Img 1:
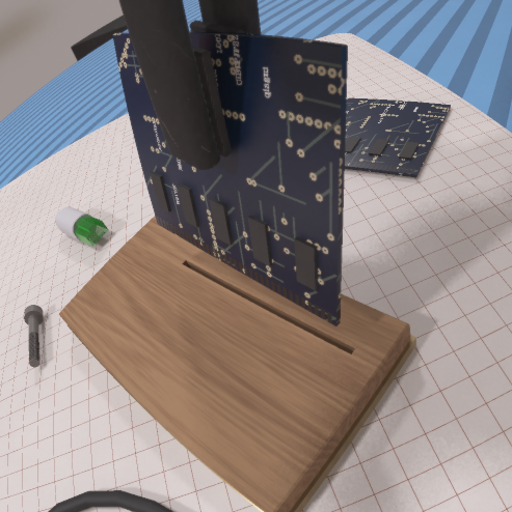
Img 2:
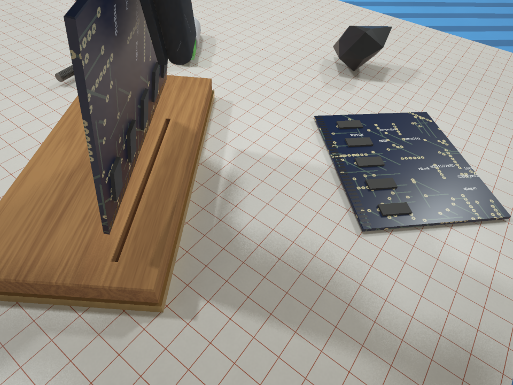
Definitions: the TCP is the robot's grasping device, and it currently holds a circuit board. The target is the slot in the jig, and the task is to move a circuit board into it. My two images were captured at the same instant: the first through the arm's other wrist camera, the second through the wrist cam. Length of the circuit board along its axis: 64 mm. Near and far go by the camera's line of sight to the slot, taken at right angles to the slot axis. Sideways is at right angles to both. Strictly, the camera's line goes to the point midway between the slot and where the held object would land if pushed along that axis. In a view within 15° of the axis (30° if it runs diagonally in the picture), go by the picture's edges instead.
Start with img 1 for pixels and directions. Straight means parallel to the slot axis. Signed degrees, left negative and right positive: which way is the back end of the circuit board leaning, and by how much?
+13°
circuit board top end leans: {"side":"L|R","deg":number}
{"side":"R","deg":13}
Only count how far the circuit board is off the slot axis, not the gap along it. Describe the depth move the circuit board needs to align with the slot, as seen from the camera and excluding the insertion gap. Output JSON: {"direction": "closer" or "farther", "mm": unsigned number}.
{"direction": "closer", "mm": 1.6}
